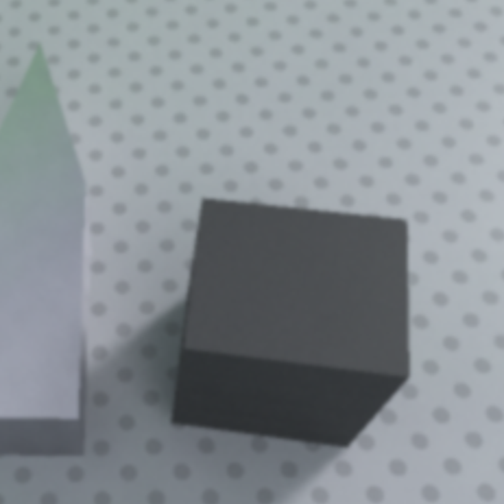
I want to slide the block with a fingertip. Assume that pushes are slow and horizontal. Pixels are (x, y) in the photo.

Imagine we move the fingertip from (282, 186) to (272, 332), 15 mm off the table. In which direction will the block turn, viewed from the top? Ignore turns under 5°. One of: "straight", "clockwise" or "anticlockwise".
straight
